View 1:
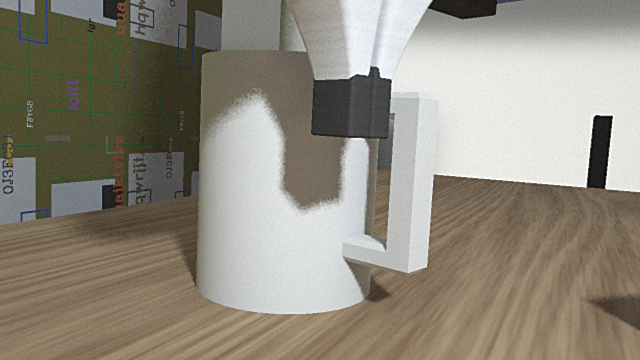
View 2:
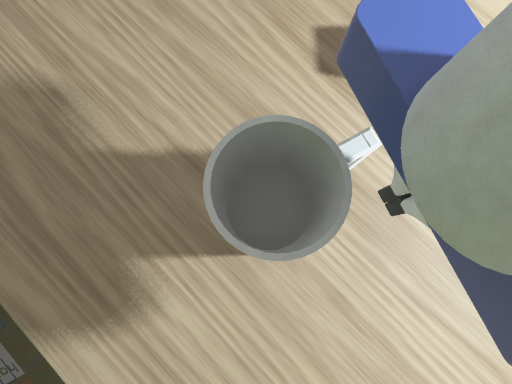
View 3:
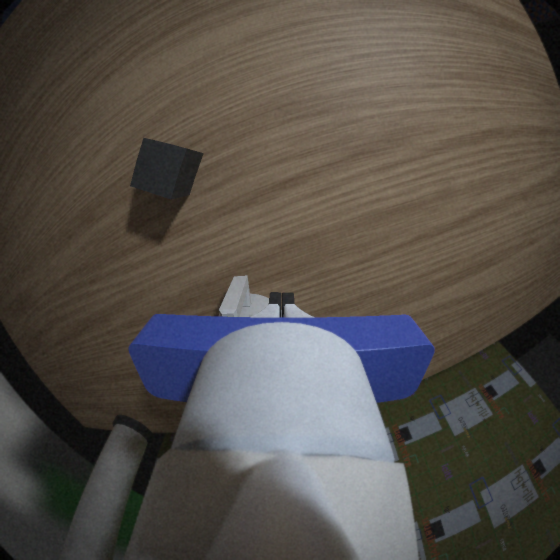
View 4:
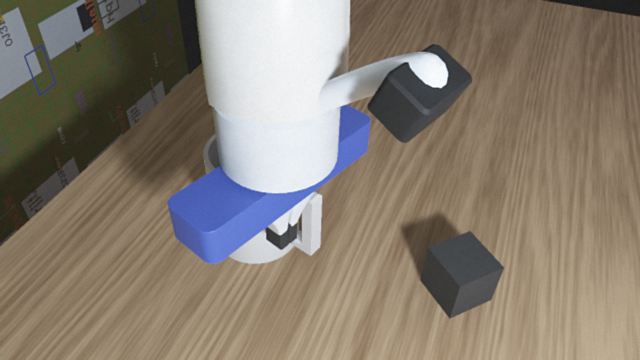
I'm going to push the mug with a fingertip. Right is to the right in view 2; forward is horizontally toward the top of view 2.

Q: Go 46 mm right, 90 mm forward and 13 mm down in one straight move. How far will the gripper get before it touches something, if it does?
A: All the way
